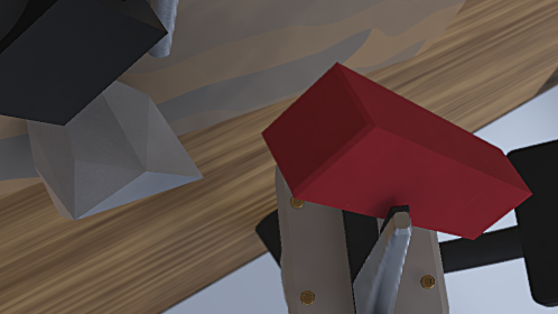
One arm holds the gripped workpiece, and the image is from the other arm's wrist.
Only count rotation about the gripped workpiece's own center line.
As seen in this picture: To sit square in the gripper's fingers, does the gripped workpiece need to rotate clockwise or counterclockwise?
clockwise
